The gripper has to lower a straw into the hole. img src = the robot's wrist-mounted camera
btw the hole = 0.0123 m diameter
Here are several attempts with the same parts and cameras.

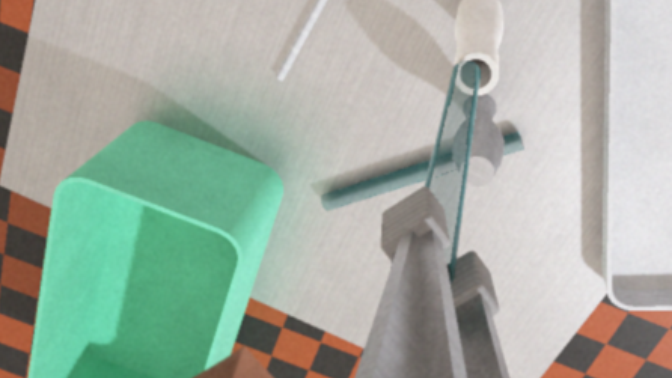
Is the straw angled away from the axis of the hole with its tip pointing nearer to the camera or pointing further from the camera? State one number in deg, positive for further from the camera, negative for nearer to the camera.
-1

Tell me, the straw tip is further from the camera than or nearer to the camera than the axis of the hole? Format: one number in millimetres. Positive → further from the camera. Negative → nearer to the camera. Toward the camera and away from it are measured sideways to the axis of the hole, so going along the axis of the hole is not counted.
-2.2
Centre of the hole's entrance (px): (475,74)
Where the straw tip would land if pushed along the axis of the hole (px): (467,67)

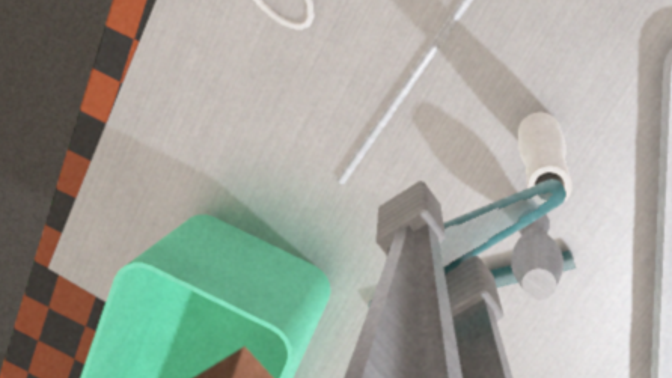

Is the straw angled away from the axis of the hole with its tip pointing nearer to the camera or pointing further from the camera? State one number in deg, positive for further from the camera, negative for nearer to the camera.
+14

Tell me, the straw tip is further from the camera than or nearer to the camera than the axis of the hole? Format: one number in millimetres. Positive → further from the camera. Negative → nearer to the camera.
-2.4
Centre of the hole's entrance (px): (549,186)
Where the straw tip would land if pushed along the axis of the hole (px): (549,180)

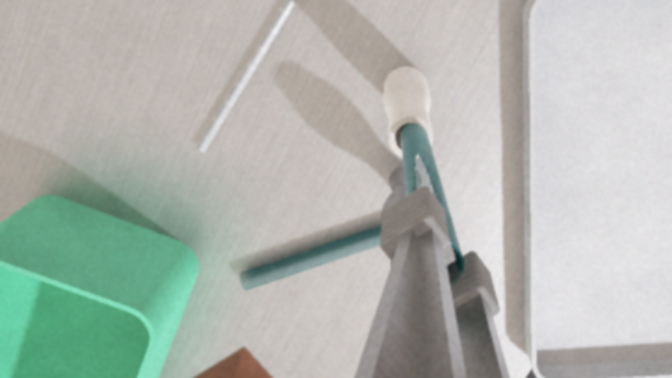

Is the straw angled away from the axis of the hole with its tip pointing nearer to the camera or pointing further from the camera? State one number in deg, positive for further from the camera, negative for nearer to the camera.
+3

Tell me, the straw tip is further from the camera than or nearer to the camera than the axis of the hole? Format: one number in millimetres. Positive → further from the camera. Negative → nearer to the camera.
-0.7
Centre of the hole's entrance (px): (410,137)
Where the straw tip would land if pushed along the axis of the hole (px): (414,135)

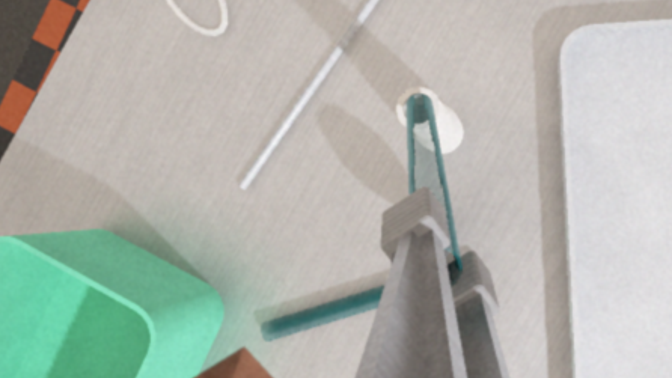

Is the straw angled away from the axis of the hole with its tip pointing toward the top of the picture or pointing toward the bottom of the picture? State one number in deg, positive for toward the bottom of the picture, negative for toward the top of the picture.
-24

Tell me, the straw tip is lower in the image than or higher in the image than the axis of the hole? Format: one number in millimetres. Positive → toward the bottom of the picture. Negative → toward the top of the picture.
+0.1
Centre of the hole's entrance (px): (418,108)
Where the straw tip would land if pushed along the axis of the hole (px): (421,108)
